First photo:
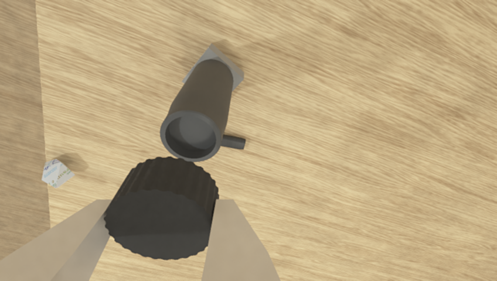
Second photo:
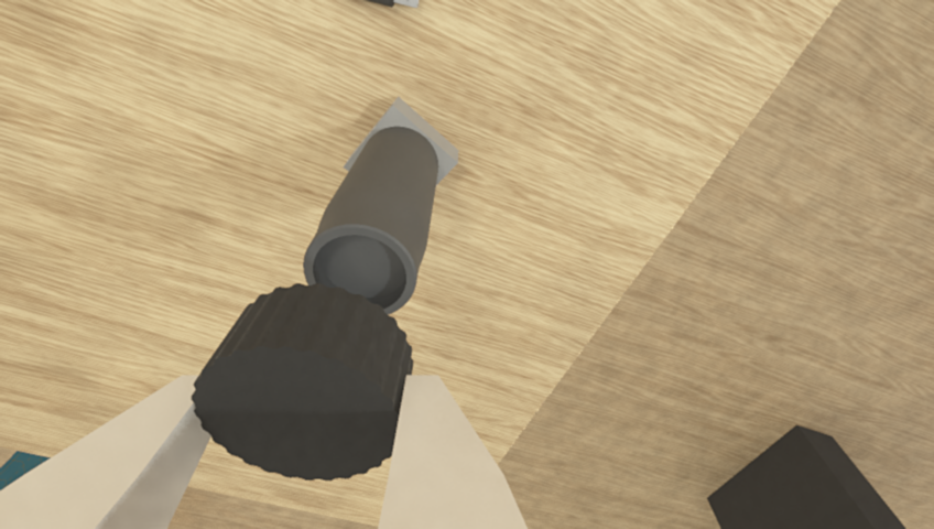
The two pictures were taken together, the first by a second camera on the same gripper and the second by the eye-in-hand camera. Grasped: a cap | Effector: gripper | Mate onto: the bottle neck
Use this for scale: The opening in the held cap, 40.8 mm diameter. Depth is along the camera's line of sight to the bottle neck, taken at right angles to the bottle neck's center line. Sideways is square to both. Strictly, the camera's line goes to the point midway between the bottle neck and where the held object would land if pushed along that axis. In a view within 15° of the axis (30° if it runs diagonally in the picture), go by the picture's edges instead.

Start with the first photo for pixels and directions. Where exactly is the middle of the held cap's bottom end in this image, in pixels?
[173, 193]
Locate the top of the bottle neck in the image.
[190, 138]
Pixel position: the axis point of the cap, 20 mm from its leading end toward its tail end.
[162, 226]
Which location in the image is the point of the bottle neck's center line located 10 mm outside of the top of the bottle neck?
[187, 147]
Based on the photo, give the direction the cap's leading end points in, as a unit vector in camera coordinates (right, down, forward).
[-0.03, -0.53, 0.85]
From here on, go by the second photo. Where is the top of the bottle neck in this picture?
[360, 275]
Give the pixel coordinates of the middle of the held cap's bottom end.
[326, 354]
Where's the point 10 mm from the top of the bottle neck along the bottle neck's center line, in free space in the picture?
[353, 292]
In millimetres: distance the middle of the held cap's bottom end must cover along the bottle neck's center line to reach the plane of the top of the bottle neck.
44.2 mm
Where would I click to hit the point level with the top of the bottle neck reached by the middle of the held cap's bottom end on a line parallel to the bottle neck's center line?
[359, 264]
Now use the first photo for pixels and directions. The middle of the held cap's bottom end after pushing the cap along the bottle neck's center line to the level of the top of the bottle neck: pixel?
[190, 144]
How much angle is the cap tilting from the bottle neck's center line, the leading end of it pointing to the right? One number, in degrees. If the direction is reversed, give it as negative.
-1
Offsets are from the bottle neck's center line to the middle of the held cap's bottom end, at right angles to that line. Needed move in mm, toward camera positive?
4.4 mm
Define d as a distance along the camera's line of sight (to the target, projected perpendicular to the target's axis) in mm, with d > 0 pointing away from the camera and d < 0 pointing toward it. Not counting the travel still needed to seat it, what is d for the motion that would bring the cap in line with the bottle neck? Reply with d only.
-4.4
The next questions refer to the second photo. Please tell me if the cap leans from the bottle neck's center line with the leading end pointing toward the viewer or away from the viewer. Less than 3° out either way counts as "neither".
neither
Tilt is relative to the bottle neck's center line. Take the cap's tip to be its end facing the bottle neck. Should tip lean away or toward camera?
away
